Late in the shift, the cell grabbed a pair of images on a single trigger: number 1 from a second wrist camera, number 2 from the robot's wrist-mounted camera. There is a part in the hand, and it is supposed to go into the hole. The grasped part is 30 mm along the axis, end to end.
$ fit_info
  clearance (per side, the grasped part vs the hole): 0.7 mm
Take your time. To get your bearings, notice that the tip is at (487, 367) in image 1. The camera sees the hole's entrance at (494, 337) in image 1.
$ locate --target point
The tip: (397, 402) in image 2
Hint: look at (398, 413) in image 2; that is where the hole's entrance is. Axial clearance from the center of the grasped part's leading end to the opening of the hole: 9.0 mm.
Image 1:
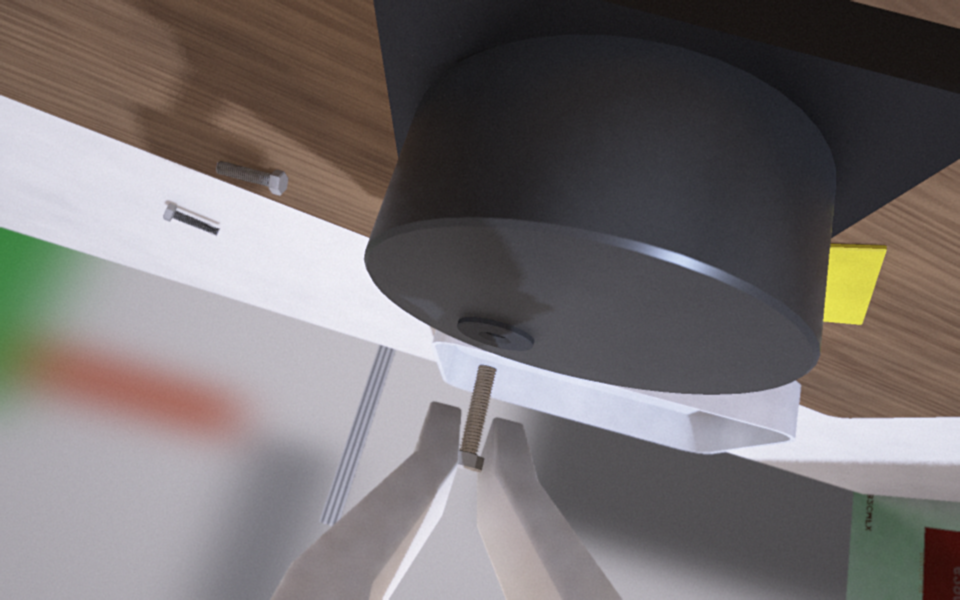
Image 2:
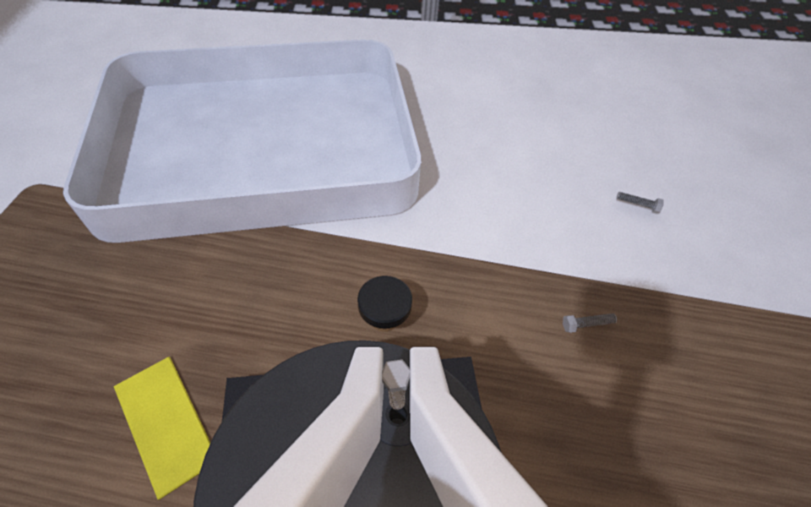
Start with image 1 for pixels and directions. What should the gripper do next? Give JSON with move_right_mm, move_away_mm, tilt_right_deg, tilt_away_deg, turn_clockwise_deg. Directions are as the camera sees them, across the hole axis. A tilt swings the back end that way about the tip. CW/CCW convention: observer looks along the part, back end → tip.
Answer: {"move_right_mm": -0.4, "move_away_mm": -1.6, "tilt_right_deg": -2, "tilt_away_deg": 1, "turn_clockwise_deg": 0}
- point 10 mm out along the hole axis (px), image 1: (485, 369)
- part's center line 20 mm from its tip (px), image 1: (472, 433)
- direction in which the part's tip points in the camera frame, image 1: [0.22, -0.92, 0.32]
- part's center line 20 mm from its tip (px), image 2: (396, 383)
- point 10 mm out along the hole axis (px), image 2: (399, 405)
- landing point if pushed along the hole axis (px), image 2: (396, 409)
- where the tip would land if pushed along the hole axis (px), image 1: (495, 339)
